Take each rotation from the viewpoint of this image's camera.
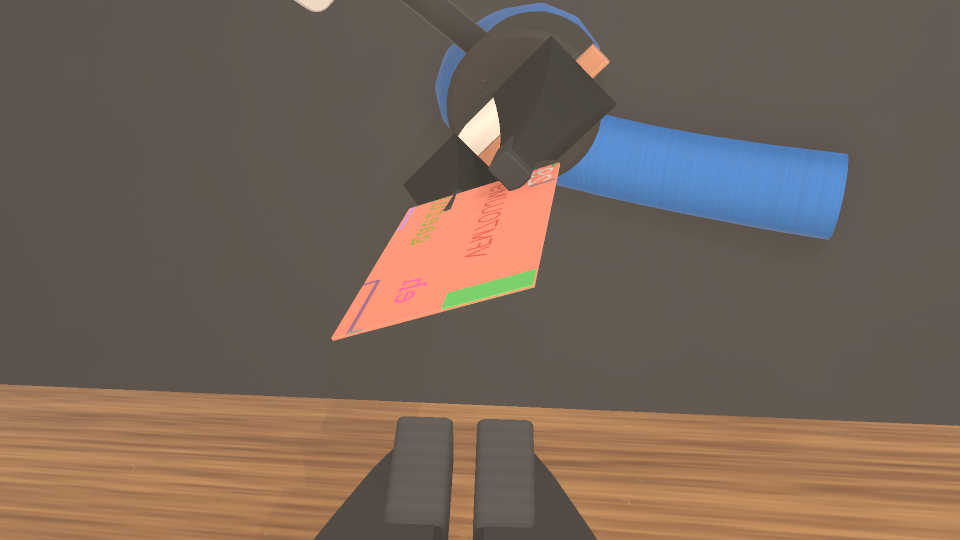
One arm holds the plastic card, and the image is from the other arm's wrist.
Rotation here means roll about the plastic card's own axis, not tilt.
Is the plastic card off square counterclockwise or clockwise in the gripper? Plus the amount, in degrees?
25.5° clockwise
